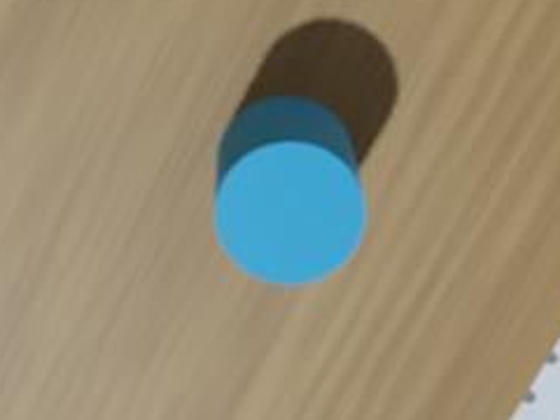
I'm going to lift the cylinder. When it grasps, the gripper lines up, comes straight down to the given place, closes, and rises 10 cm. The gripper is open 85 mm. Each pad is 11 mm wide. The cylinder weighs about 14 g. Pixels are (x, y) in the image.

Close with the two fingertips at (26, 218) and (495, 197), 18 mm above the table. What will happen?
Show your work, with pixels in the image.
Way in: clear.
The fingers overlap it by 12 mm from their tips.
Width at the pads: 25 mm
Once gripped, the pads press on it head-on.
Weight: about 14 g
Center of mass: (287, 187), 3 mm horizontally from the middle of where it's gripped
The pads can hold that.
Answer: It's held firmly, and lifts cleanly.
